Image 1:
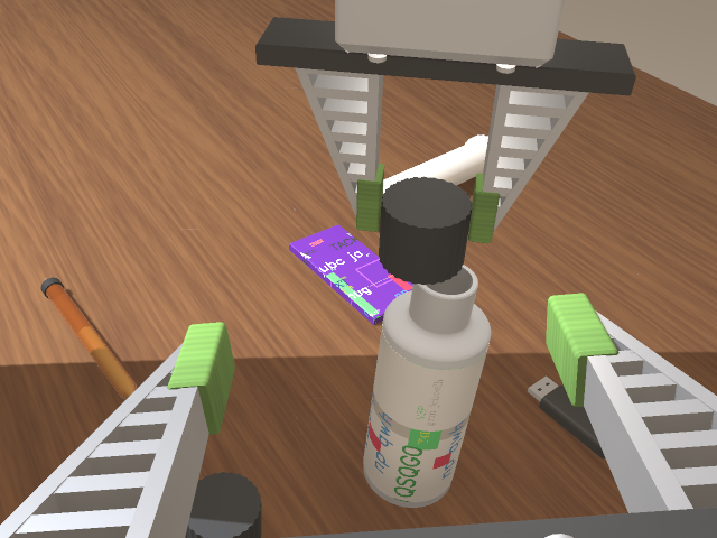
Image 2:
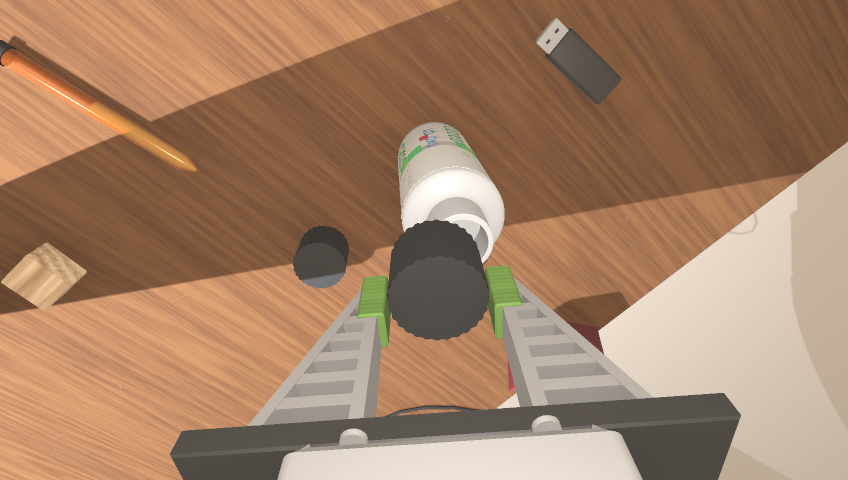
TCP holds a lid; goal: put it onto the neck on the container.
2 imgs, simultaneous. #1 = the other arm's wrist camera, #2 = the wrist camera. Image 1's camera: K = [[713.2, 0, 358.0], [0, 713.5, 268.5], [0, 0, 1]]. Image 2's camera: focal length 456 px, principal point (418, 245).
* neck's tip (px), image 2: (461, 244)
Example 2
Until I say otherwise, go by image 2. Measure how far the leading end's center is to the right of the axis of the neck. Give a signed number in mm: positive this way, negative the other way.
-10
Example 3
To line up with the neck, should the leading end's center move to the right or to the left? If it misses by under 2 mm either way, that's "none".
right
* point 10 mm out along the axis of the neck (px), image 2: (466, 257)
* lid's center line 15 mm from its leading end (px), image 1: (424, 221)
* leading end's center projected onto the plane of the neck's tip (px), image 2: (433, 249)
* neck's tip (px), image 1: (446, 277)
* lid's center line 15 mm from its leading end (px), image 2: (437, 284)
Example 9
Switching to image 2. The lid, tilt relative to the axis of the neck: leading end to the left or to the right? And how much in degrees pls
3° right
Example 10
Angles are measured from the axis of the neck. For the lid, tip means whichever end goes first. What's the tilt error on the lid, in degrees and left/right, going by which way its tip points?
3° right
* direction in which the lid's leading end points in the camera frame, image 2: [-0.01, -0.48, 0.88]
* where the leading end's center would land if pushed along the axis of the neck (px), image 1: (418, 274)
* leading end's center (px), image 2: (435, 259)
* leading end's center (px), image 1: (421, 256)
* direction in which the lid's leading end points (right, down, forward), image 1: [-0.02, 0.77, 0.64]
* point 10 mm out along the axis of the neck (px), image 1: (451, 255)
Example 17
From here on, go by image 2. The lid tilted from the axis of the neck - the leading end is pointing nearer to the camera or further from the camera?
nearer
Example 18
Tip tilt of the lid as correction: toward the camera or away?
As correction, the tip should be tilted 2° away from the camera.
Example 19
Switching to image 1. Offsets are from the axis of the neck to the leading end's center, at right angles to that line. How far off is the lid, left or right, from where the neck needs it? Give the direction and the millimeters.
10 mm left
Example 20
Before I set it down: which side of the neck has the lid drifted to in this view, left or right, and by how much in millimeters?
Left, 10 millimeters
